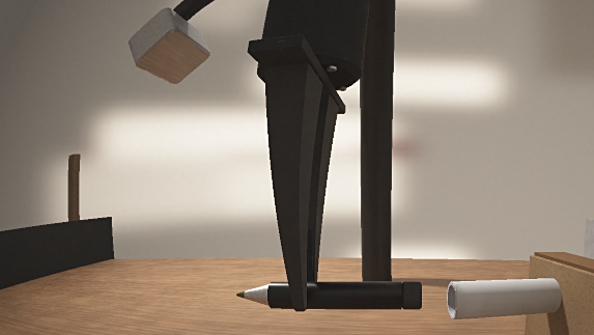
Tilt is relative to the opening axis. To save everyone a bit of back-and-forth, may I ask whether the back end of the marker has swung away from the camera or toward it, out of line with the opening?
Away
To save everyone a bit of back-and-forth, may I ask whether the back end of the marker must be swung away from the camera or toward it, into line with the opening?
Toward
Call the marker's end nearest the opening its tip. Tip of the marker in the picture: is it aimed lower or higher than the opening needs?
lower
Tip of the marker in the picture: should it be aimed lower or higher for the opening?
higher
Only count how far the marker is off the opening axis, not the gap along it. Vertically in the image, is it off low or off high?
High
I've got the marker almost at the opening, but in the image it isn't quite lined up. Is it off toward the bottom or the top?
top
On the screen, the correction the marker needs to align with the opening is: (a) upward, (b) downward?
(b) downward
